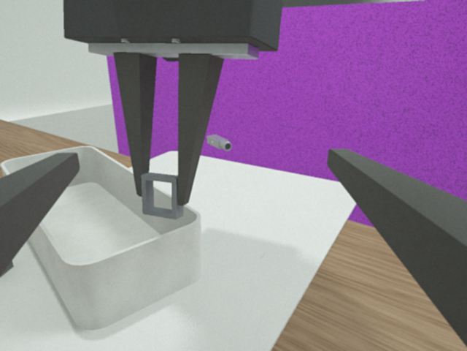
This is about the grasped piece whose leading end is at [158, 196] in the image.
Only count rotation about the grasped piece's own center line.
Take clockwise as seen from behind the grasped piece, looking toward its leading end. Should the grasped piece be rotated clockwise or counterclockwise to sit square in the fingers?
Counterclockwise
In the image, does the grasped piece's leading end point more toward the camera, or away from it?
Toward
